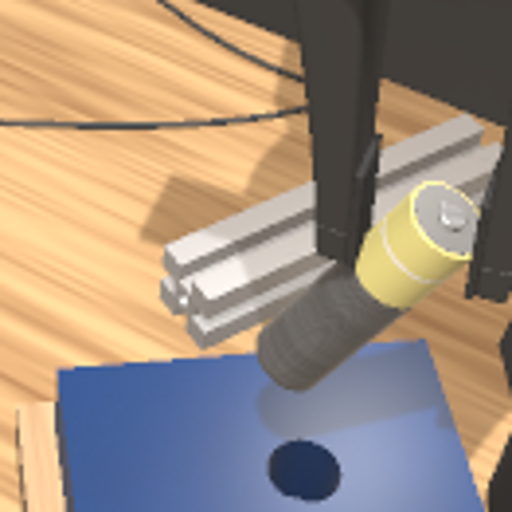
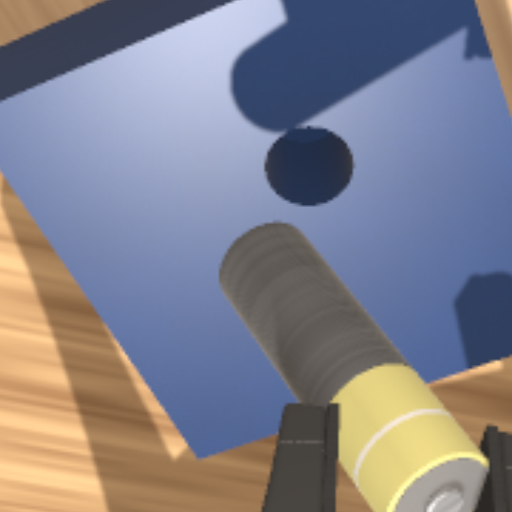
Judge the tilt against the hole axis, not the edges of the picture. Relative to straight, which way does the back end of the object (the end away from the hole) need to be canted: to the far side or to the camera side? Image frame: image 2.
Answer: Camera side
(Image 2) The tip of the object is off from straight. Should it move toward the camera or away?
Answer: away
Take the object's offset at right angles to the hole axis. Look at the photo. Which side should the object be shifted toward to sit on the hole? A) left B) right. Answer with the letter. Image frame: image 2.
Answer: B
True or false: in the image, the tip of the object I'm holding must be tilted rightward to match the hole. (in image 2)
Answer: True
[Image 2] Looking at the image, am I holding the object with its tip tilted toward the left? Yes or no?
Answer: Yes
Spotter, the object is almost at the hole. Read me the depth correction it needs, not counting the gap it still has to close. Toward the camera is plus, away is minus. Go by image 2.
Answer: -2.9 mm
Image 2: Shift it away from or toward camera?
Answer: Away
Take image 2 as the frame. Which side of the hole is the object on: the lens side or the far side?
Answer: the lens side
